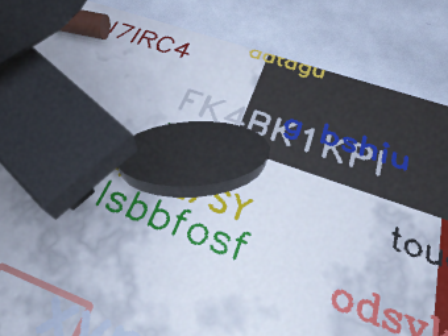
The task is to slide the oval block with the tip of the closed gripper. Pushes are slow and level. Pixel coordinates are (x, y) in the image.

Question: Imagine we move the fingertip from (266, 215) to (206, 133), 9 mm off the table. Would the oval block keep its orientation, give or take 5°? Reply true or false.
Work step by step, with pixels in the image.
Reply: In the image, it goes mostly up.
The center of mass is at (193, 159).
The push's line passes right of the center of mass.
Pushing up, right of the center of mass, turns it counterclockwise.
Answer: false
